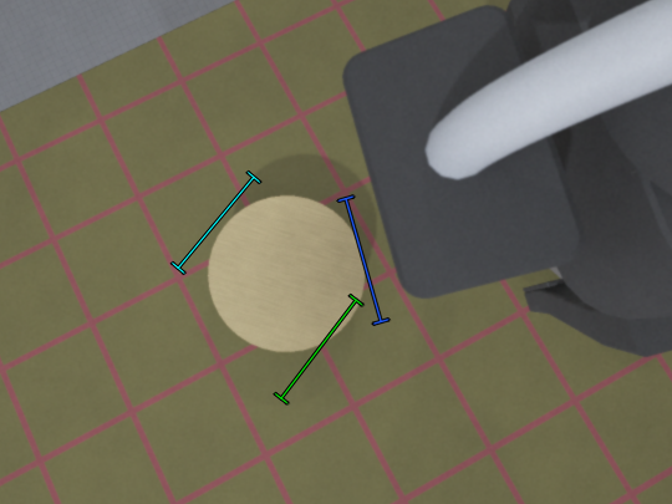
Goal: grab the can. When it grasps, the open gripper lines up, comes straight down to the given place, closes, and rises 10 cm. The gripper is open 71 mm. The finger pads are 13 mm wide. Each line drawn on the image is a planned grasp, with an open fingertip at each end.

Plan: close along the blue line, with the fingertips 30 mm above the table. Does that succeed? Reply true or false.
false
